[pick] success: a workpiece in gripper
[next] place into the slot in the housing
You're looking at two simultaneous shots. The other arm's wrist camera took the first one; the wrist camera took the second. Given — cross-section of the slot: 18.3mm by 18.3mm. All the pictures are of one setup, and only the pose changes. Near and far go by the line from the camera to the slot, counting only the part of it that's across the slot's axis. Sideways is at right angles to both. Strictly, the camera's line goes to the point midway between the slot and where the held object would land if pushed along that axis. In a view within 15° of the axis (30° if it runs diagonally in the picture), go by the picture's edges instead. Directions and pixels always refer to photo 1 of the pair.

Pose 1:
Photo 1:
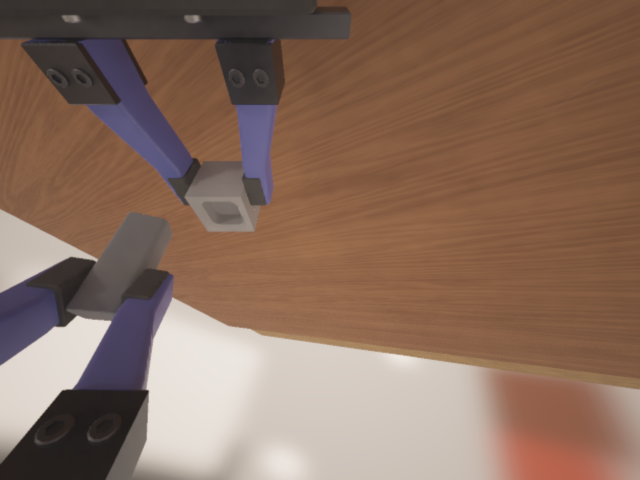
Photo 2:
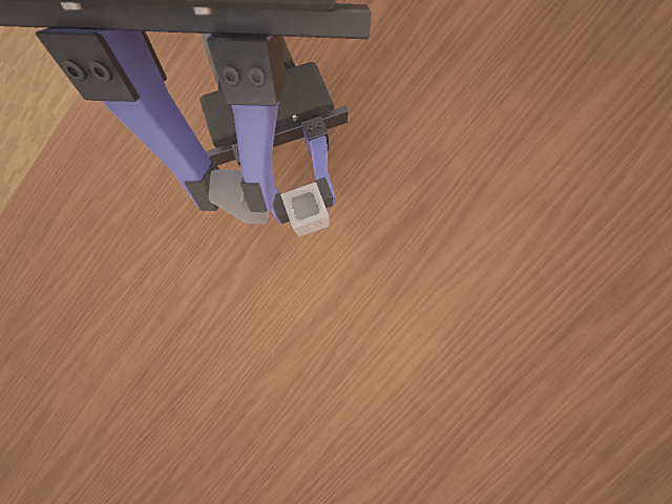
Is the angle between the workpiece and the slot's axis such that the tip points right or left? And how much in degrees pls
1° left
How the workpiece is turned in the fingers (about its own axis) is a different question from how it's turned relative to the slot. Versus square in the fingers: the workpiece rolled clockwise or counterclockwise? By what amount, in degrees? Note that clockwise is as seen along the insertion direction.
0°
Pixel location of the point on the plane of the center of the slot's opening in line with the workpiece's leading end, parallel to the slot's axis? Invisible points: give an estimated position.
[159, 211]
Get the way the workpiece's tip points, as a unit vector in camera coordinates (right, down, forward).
[0.01, -0.83, 0.55]

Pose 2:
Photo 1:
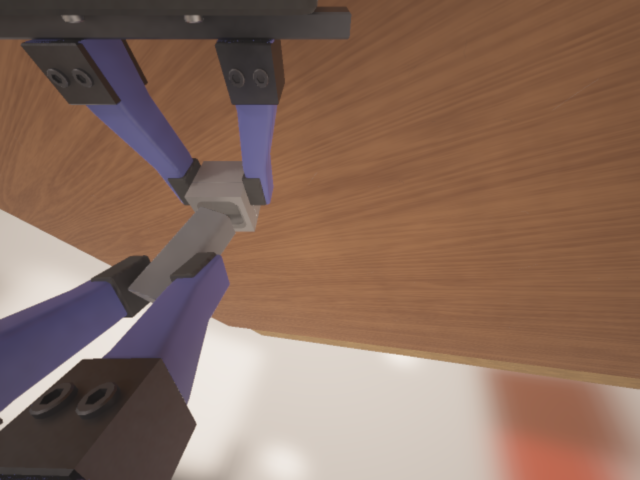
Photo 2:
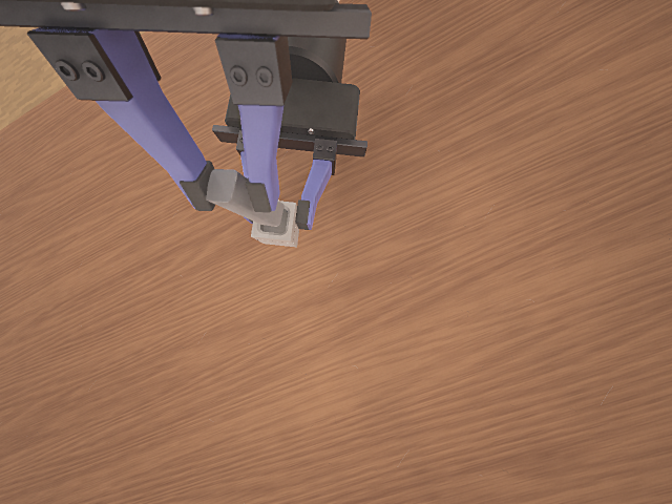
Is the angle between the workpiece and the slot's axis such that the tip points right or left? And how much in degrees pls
15° right
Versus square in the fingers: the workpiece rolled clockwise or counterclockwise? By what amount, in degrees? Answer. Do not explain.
10° clockwise
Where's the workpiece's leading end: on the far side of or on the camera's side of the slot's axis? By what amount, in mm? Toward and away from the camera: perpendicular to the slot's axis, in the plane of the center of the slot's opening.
2.0 mm to the camera's side
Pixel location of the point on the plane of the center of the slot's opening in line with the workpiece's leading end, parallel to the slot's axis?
[221, 213]
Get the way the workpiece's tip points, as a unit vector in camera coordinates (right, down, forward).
[0.30, -0.78, 0.55]

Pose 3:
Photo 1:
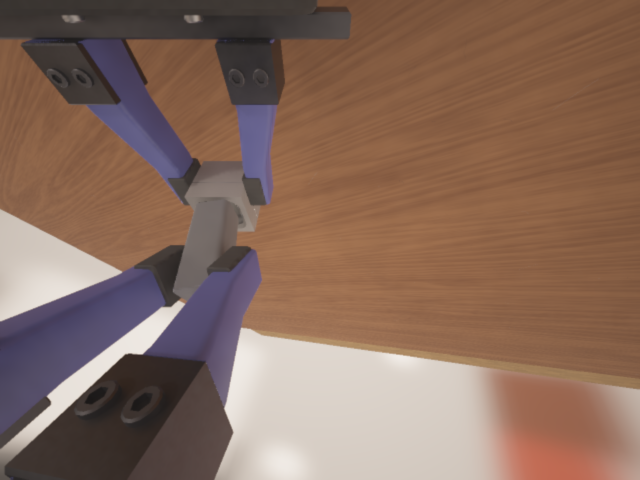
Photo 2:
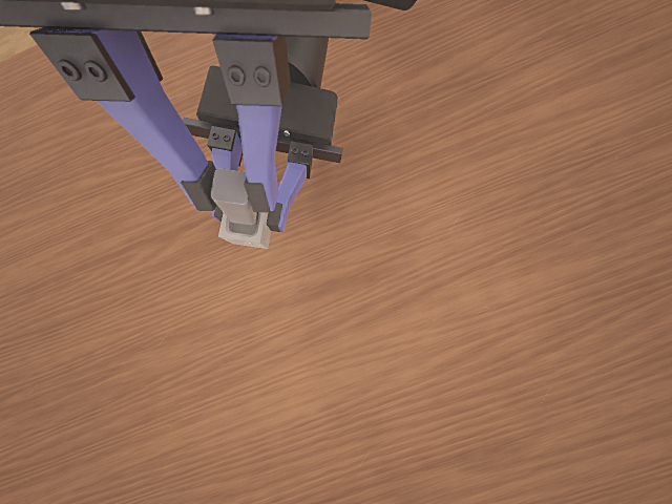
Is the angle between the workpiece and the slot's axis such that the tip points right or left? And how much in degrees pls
7° left
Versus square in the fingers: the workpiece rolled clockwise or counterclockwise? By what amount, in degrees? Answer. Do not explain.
4° clockwise
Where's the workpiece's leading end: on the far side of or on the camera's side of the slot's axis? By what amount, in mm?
4.5 mm to the camera's side
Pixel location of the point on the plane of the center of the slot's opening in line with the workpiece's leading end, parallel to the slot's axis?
[219, 209]
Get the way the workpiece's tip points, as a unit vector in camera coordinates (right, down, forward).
[-0.15, -0.80, 0.58]

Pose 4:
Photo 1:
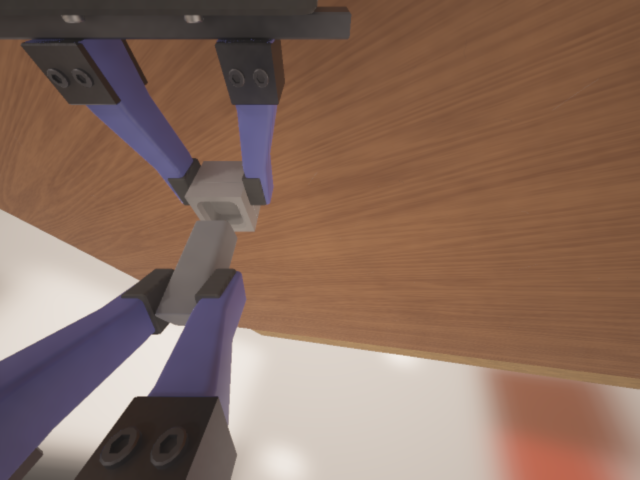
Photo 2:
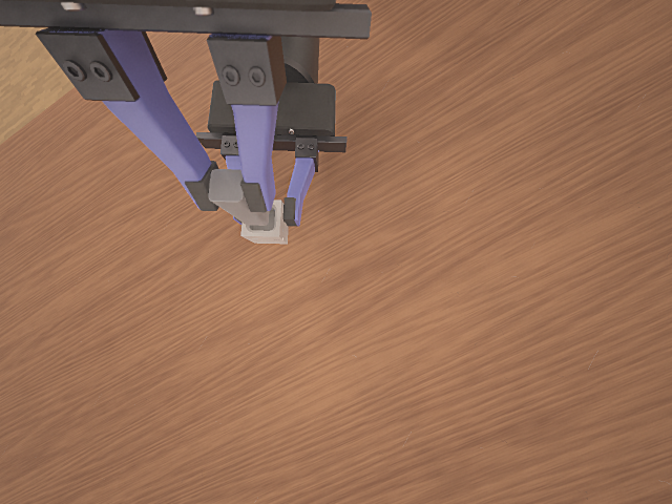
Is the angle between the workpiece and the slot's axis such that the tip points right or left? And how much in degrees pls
0°
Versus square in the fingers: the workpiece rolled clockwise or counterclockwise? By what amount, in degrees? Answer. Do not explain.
0°
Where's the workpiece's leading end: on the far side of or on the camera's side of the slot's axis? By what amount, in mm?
0.0 mm
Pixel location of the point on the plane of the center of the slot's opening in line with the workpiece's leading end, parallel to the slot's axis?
[222, 216]
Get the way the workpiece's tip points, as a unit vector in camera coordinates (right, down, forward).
[0.00, -0.81, 0.58]

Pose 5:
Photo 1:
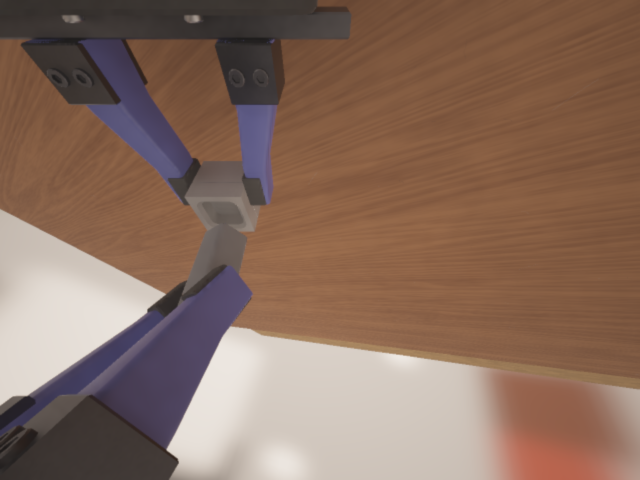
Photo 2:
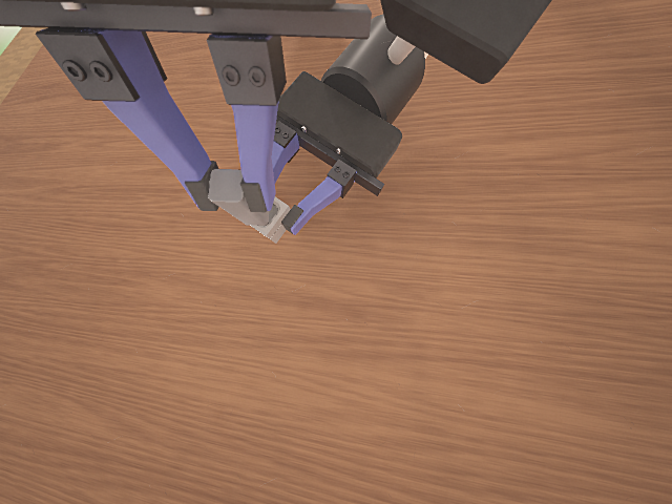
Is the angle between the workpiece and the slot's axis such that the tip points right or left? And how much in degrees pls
1° left
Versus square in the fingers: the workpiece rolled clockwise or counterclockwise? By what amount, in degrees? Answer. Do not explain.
0°
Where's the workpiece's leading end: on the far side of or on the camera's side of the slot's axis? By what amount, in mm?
2.7 mm to the far side
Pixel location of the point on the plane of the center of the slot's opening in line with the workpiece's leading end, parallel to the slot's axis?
[231, 221]
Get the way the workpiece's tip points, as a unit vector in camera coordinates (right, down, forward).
[-0.01, -0.82, 0.58]

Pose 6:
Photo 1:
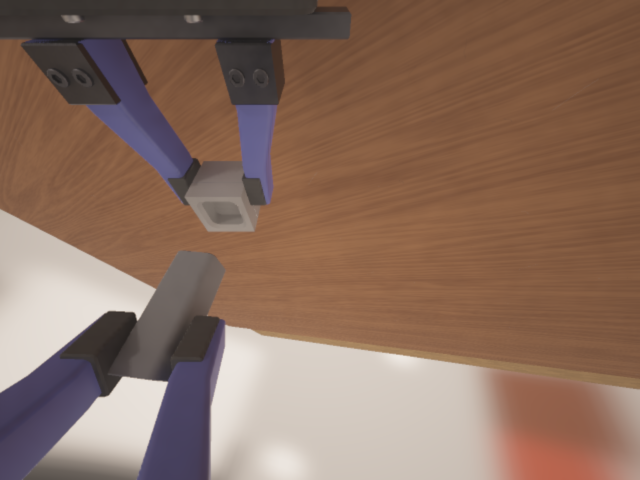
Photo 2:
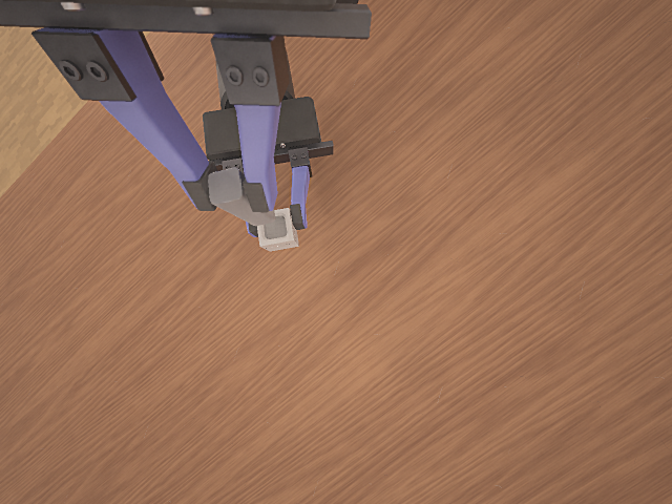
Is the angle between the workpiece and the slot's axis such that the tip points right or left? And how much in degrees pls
5° right
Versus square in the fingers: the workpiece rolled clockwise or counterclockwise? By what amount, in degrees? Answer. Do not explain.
12° counterclockwise
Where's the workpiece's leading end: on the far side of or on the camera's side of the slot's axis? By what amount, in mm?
2.0 mm to the camera's side
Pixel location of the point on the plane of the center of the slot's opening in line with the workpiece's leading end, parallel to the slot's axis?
[221, 212]
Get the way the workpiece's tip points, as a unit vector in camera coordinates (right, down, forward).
[0.11, -0.81, 0.58]
